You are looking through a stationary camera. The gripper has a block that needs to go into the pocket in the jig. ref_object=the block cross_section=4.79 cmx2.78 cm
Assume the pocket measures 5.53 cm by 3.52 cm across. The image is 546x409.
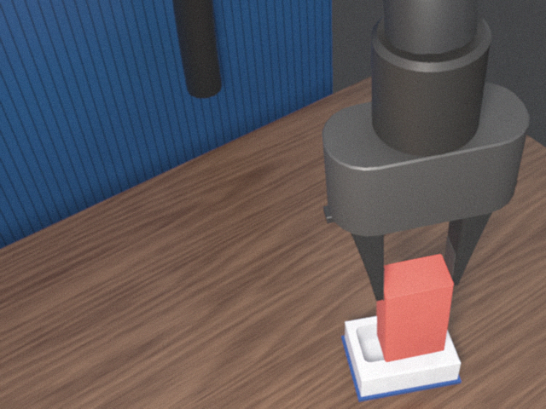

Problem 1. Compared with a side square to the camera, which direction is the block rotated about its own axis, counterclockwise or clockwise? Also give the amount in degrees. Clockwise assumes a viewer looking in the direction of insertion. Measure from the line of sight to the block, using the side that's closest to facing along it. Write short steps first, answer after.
Across its tip, its midline runs from (380, 347) to (439, 335)
Square to the camera, that would run from (379, 338) to (441, 344)
So it's rolled about 20° counterclockwise
So: 20° counterclockwise

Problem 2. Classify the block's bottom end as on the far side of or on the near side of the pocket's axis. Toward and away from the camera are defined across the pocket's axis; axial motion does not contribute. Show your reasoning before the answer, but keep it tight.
Tip at (410, 341), pocket at (392, 339)
Gap along the axis ≈ 8.1 mm
Pushed straight in, it lands at (409, 347)
Its miss has a component of 5.7 px to the near side
Scale that way ≈ 1.04 px/mm
Offset = 5.7 / 1.04 = 5.5 mm
So: Near side

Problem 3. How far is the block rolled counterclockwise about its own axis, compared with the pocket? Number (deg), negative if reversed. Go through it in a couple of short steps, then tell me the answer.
Across its tip, its midline runs from (380, 347) to (439, 335)
Matched to the pocket, that would run from (380, 347) to (439, 335)
So it's rolled about 0°
So: 0

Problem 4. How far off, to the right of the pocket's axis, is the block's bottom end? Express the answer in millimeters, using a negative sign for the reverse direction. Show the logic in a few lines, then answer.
Tip at (410, 341), pocket at (392, 339)
Gap along the axis ≈ 8.1 mm
Pushed straight in, it lands at (409, 347)
Its miss has a component of 17.4 px right
Scale that way ≈ 1.26 px/mm
Offset = 17.4 / 1.26 = 13.8 mm
So: 13.8

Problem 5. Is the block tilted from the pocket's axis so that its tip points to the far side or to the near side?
Far side

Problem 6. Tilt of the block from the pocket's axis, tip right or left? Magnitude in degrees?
2° right

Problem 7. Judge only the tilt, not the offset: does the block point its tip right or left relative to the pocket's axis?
Right
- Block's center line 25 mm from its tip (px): (411, 324)
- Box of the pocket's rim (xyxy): [354, 315, 432, 363]
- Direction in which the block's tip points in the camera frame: [0.11, 0.66, 0.75]
